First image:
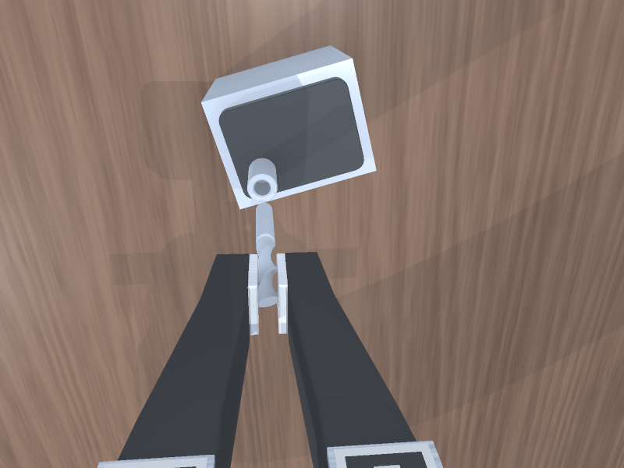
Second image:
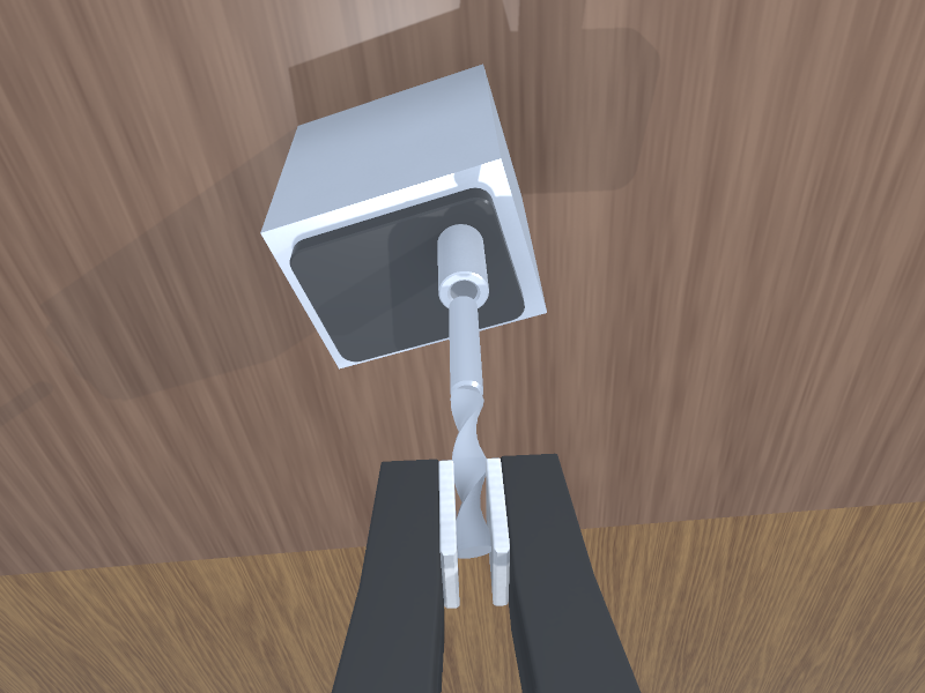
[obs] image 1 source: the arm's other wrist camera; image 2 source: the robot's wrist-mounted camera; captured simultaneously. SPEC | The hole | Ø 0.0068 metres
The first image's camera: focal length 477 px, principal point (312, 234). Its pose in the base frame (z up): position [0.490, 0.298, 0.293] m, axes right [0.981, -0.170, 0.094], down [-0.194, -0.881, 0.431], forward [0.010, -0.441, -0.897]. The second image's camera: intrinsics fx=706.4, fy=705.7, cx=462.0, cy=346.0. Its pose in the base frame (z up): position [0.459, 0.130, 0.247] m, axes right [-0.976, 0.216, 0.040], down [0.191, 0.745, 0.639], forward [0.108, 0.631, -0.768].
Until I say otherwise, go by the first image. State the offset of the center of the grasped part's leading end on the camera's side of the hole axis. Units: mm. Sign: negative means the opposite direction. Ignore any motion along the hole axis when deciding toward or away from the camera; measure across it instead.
-4.7
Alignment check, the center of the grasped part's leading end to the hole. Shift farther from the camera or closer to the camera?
Closer
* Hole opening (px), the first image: (262, 188)
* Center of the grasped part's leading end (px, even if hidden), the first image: (264, 209)
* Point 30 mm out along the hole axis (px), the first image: (262, 217)
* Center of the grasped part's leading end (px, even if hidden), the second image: (463, 305)
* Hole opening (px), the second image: (463, 293)
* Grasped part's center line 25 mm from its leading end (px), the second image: (466, 378)
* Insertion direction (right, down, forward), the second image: [-0.04, -0.64, 0.77]
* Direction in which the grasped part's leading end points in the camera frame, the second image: [-0.03, -0.64, 0.77]
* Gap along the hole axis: 11.6 mm
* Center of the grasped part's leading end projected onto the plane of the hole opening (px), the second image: (461, 277)
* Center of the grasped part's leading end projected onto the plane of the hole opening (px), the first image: (263, 199)
